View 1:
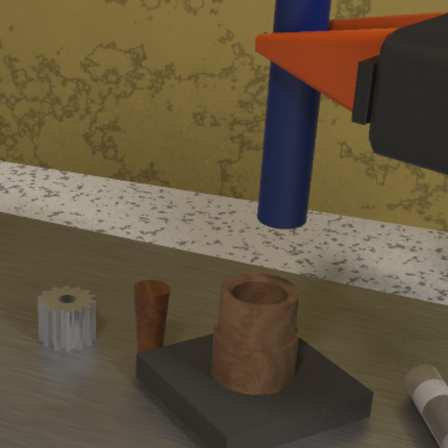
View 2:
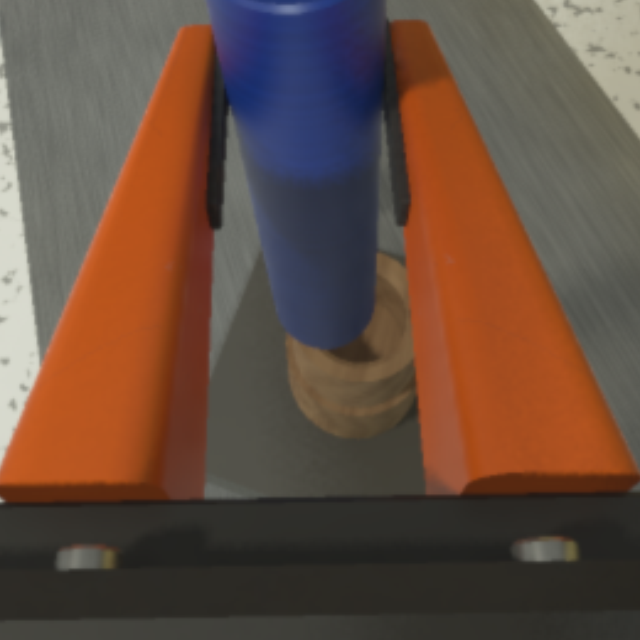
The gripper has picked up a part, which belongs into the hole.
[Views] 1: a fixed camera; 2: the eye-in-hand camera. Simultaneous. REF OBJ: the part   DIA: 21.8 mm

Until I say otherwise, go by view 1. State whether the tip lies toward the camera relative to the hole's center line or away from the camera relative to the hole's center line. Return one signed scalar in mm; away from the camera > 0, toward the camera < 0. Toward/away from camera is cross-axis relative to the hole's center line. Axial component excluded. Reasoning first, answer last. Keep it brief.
View 1: tip at (281, 218), hole at (260, 290)
View 2: tip at (325, 298), hole at (358, 311)
Let g be the gap along the axis, d the offset away from view 1's camera, and s the offset to the right in view 1
s ≈ 6.8 mm
In view 1 it looks 32.1 mm out along the axis: 0.89 g + 0.45 d = 32.1
In view 2 it looks -7.5 mm across the axis (right is positive): 0.74 d + 0.68 s = -7.5
Solving: g = 44.4 mm, d = -16.4 mm
So: -16.4
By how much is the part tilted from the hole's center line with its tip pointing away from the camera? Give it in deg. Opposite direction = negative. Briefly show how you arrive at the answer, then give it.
Tip at (281, 218)
50 mm back along its center line: (292, 108)
If it were straight, that would be at (292, 106)
The difference has a component of 1.8 px toward the camera
At about 0.74 px/mm, that's 1.8 / 0.74 = 2.4 mm
Its rear end leans asin(2.4 / 50) = 3° that way, so its tip points away from the camera
So: 3
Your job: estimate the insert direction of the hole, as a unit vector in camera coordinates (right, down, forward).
[-0.04, 0.86, 0.51]
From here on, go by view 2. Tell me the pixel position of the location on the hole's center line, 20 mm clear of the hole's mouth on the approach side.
(361, 280)
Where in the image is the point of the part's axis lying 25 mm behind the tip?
(320, 248)
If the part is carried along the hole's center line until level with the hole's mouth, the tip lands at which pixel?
(324, 367)
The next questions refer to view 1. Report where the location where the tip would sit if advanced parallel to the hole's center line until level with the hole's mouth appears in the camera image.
(273, 307)
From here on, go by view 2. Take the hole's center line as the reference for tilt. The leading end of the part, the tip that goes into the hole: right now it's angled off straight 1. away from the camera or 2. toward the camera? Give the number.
1
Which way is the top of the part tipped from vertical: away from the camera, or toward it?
toward
